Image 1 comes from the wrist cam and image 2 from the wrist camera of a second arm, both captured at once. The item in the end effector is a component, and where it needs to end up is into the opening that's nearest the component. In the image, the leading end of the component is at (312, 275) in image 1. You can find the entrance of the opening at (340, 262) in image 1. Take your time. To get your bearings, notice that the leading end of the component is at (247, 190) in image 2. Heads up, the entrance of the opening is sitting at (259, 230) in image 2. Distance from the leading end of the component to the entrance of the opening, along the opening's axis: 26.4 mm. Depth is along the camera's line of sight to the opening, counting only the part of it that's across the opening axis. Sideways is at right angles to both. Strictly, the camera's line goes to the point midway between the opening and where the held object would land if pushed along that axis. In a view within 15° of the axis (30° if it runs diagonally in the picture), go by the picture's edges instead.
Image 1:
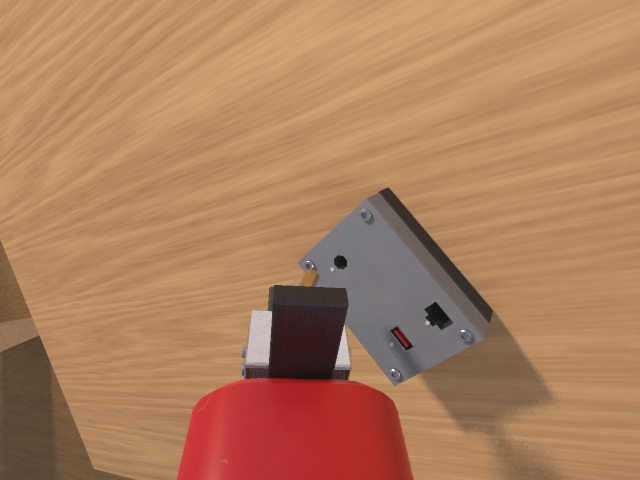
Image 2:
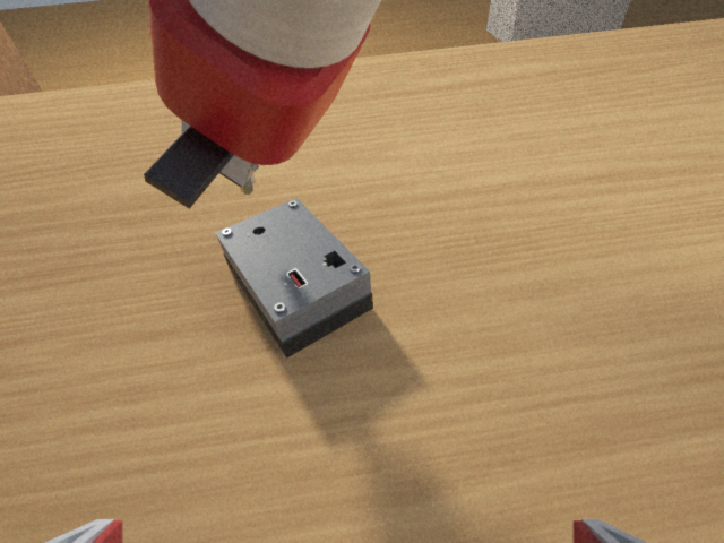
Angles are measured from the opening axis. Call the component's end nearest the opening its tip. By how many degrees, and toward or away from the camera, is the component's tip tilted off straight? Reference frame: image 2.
19 degrees, away from the camera.
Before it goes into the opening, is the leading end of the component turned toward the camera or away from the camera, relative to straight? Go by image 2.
away
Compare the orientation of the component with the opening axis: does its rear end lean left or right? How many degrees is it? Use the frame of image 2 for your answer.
Unclear from this view: probably between 4° left and 26° right. I'd look again from closer, or from another side.
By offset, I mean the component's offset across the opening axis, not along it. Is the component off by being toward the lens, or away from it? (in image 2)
Away from the lens, 2.6 mm.
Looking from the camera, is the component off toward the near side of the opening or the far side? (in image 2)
Far side
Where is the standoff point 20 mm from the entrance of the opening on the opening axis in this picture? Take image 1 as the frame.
(321, 275)
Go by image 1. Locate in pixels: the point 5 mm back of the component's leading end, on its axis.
(309, 282)
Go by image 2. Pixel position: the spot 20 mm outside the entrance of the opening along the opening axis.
(250, 202)
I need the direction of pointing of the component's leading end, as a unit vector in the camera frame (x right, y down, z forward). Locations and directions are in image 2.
[-0.10, 0.44, 0.89]
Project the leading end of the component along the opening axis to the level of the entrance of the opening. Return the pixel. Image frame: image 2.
(259, 227)
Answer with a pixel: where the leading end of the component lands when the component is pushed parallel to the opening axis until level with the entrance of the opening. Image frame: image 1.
(339, 257)
